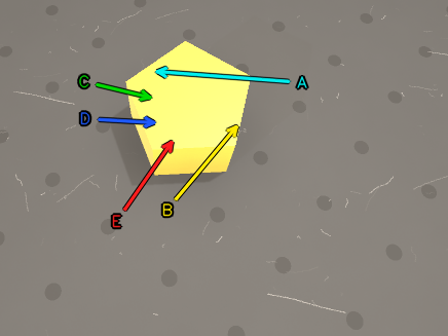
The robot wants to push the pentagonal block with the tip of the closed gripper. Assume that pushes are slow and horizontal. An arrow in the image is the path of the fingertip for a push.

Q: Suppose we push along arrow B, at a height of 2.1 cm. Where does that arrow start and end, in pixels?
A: From (176, 199) to (236, 126)

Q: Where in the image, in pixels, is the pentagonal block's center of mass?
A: (188, 113)

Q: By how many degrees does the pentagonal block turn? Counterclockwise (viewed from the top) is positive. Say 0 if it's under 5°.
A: 36
